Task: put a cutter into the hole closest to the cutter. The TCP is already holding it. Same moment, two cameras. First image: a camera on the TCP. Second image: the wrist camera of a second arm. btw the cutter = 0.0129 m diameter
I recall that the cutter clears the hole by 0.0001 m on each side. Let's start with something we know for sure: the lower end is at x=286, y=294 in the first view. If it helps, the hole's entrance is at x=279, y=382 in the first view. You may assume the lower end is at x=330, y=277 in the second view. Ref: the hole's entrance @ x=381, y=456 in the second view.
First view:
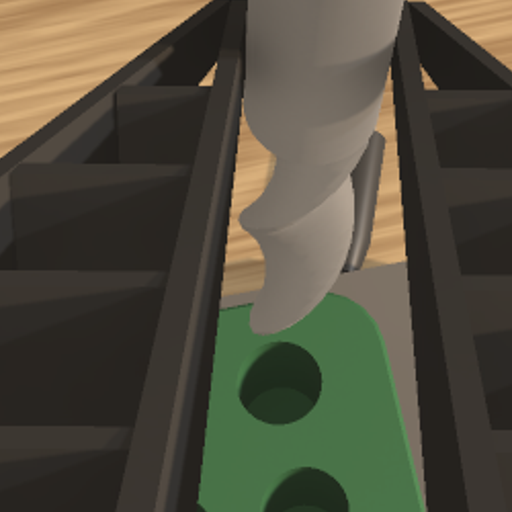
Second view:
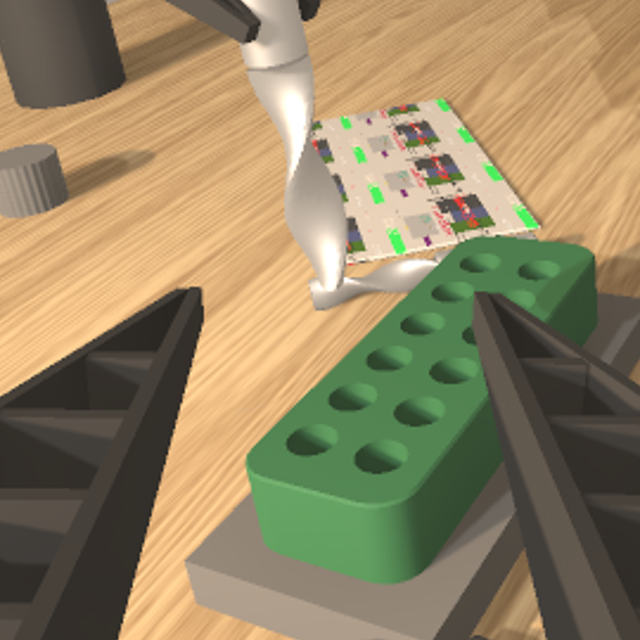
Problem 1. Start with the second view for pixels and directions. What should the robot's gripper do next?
Tilt the cutter's upper end 3.4° to the right, pivoting on its lower end. Move the cutter 4.5 mm to the right and 2.4 mm nearer to the camera. Then slide it straight in.
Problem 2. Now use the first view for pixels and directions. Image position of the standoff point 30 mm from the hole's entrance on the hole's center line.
x=276, y=310
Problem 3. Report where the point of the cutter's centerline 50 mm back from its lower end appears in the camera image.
x=311, y=106
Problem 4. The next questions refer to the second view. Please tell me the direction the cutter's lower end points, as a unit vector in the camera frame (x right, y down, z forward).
[0.20, 0.85, 0.48]
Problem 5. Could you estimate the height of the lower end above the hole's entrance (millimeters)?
48.2 mm
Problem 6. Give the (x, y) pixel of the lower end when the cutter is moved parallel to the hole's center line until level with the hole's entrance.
x=361, y=453
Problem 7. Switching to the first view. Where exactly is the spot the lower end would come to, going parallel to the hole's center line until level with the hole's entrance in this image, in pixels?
x=290, y=413
